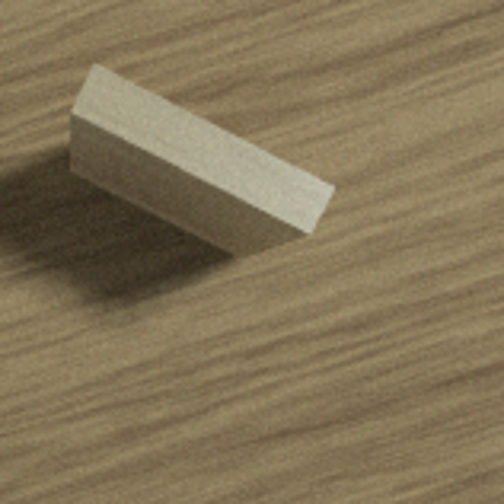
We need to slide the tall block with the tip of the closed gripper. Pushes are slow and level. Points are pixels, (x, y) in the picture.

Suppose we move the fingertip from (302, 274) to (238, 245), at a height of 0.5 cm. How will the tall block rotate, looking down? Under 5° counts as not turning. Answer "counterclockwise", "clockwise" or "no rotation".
no rotation
